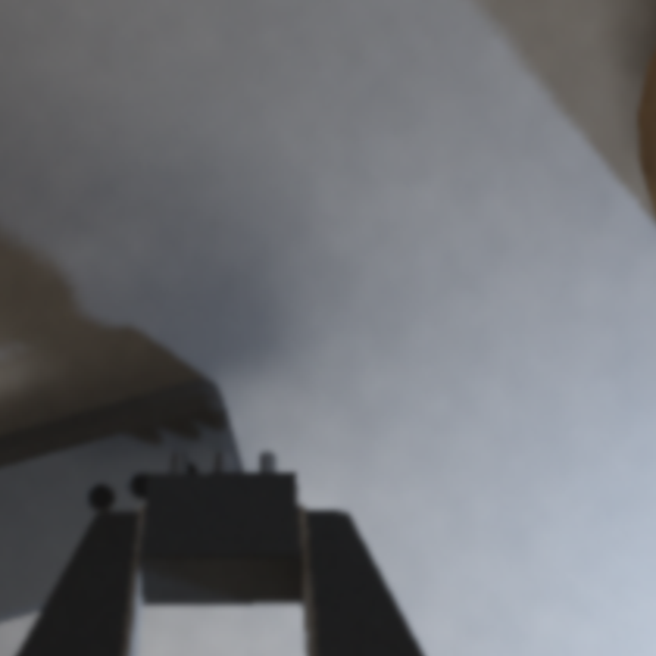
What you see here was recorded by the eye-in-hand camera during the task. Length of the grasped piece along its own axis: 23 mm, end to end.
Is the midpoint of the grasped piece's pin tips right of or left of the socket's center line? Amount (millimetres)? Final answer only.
right, 9.9 mm
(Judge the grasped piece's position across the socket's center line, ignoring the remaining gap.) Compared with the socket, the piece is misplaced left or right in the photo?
Right
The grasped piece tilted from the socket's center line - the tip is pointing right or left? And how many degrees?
right, 7°
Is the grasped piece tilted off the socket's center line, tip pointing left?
no
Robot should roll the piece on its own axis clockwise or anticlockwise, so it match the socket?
anticlockwise
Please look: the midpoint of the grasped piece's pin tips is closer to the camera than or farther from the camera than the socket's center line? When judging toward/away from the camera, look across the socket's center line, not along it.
closer
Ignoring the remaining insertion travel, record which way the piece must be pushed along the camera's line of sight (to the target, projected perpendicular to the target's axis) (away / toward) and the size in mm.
Away, 2.5 mm
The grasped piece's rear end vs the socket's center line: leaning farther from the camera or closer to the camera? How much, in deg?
farther, 16°
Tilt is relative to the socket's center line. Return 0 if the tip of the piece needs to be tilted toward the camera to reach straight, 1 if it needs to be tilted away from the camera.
1
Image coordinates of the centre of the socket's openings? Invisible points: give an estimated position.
(142, 485)
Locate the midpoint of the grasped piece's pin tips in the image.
(223, 458)
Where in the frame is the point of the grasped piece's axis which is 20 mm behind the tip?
(221, 564)
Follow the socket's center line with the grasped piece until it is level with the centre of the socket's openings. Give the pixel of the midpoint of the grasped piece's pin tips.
(221, 451)
